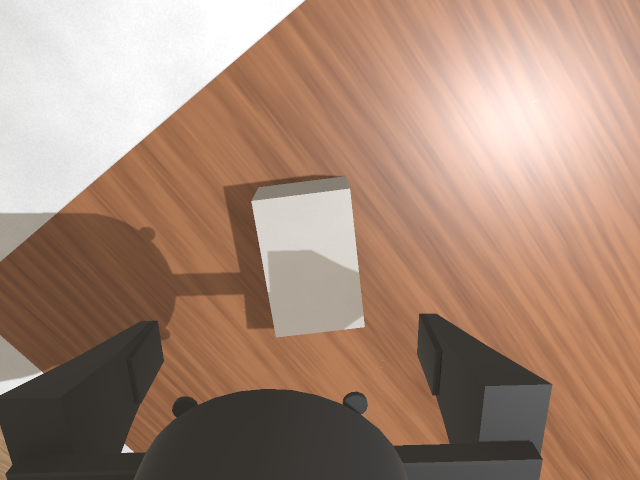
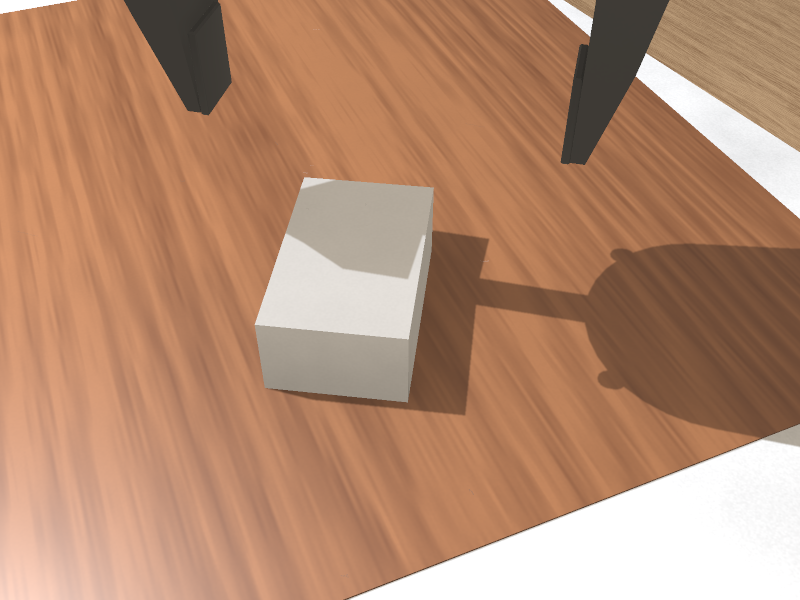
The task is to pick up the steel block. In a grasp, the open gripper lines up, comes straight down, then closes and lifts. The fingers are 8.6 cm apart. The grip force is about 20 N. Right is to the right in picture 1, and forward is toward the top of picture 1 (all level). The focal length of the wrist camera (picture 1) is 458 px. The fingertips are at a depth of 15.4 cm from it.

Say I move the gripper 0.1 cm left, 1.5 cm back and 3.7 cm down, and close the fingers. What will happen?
It's held firmly, and lifts cleanly.

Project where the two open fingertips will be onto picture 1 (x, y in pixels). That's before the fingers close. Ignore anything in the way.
[189, 324] and [393, 319]

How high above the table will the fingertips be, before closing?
2.1 cm
